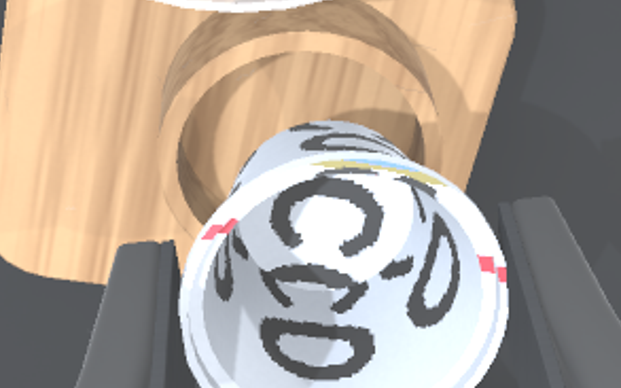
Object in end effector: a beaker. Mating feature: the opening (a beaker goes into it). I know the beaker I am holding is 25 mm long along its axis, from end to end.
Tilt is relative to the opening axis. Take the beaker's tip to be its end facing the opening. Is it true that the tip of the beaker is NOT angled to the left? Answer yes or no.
no

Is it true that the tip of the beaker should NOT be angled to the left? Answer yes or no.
yes

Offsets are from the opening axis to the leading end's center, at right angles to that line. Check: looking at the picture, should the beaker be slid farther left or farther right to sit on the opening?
Farther left

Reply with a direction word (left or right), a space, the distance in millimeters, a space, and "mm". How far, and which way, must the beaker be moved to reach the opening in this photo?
left 2 mm

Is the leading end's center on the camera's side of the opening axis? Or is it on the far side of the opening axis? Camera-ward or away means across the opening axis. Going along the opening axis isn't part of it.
Far side

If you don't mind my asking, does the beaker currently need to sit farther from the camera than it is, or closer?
closer

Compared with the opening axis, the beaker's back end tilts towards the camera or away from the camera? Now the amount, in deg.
Towards, 7°
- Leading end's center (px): (325, 209)
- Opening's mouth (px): (302, 162)
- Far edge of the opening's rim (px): (313, 263)
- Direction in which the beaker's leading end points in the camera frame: [-0.15, -0.37, 0.92]
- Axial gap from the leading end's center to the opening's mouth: 6 mm
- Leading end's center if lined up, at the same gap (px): (304, 187)
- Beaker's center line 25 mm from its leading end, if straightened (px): (340, 335)
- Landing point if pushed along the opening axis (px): (322, 184)
